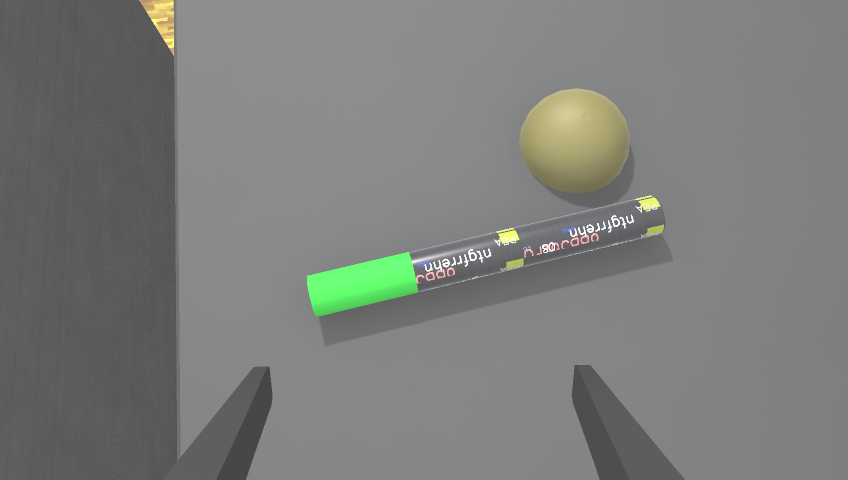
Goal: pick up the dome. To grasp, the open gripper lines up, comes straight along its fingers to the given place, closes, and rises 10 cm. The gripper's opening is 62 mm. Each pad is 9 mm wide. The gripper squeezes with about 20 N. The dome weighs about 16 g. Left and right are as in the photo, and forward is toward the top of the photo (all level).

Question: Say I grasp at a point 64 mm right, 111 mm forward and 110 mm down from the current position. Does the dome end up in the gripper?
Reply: Yes.
